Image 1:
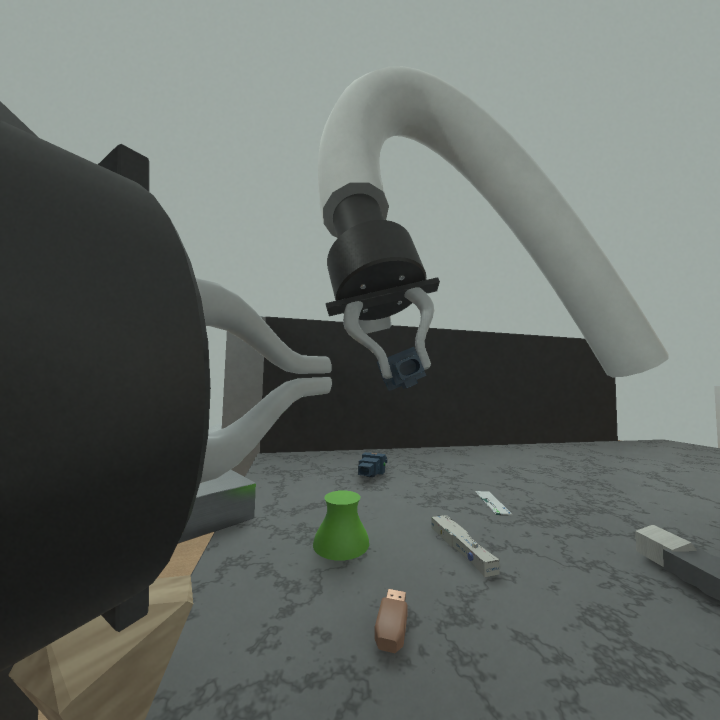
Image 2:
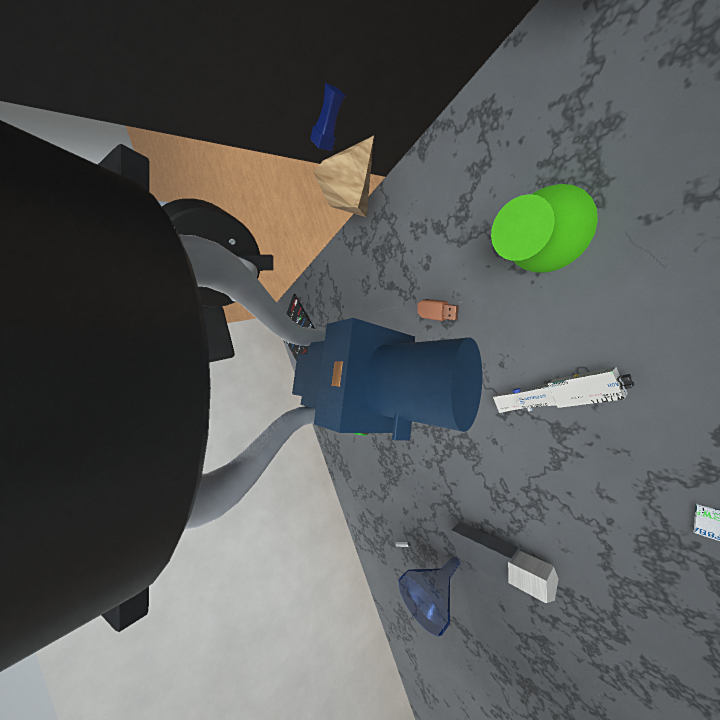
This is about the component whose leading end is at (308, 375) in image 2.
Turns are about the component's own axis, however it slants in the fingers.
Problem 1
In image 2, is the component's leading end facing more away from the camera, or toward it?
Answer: Away
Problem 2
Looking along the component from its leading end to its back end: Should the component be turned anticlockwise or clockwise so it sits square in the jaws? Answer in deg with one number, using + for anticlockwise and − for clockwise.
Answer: -9
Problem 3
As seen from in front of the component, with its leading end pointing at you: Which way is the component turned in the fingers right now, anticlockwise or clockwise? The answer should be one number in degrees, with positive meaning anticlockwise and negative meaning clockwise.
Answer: +9
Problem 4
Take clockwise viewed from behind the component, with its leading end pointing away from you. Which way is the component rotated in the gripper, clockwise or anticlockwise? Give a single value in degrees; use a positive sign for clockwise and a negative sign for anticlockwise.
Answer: +9
